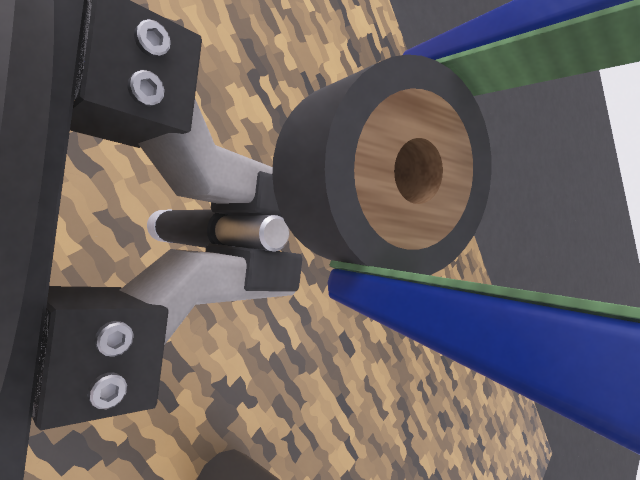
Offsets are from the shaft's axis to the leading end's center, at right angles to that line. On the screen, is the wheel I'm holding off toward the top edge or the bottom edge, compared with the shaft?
top

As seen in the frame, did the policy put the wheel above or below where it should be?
Above

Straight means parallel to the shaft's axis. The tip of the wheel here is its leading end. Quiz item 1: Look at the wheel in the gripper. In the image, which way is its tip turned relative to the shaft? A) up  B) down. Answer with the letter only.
A

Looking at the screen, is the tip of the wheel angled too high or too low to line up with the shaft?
Too high

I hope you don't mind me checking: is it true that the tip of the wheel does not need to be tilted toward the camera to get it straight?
No

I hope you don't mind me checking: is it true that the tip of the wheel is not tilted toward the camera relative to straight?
Yes

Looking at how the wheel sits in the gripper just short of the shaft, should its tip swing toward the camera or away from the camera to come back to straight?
Its tip should swing 10° toward the camera.

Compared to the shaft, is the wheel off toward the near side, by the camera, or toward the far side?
Toward the far side, 1.0 mm.
